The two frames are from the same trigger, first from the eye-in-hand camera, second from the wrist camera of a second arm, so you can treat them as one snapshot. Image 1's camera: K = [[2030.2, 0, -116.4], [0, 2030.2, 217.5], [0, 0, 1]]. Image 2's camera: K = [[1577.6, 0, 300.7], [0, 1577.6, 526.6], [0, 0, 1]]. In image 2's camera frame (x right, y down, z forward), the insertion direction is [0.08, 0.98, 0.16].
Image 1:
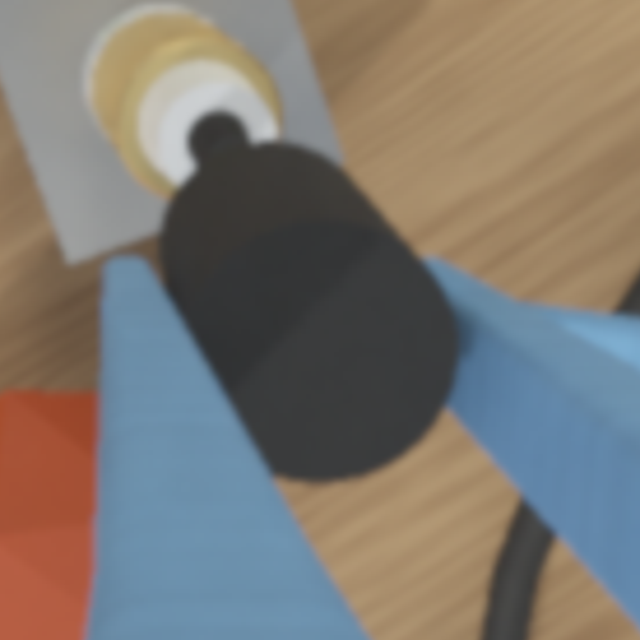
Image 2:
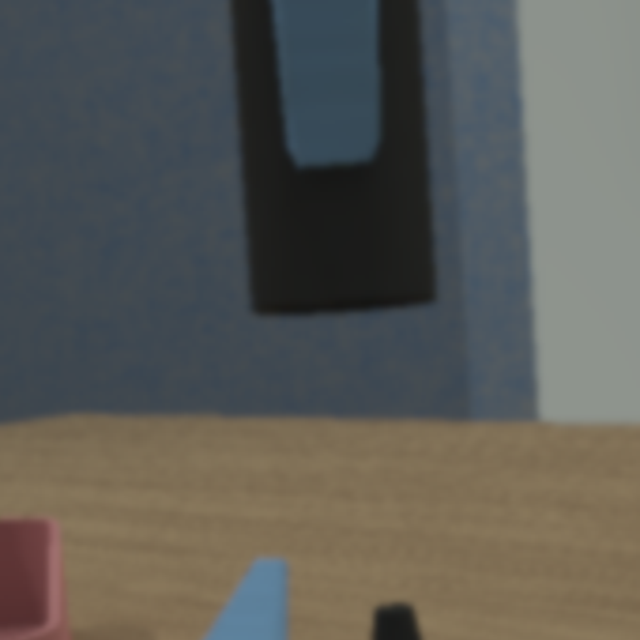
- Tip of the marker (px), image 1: (230, 155)
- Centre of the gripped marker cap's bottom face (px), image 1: (265, 245)
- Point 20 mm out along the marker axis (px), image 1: (272, 199)
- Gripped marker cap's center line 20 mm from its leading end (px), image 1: (295, 303)
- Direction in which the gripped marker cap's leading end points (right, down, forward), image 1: [0.09, -0.18, 0.98]
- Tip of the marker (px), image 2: (394, 607)
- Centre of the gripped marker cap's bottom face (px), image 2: (344, 308)
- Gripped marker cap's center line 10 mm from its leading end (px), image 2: (337, 193)
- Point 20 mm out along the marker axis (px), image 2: (378, 386)
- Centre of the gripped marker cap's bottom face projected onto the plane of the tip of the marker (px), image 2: (366, 606)
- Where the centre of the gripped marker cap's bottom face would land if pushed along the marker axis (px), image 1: (210, 179)
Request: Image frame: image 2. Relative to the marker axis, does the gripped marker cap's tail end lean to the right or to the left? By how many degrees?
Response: 0°
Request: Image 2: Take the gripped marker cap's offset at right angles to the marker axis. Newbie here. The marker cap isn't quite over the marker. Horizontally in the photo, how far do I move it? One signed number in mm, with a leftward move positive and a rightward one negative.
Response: -3 mm
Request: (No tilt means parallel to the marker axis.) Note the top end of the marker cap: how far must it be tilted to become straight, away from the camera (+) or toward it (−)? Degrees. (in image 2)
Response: -5°
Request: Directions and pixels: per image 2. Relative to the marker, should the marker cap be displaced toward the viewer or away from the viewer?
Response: Toward the viewer
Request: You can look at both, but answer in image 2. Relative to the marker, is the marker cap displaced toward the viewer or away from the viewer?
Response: Away from the viewer
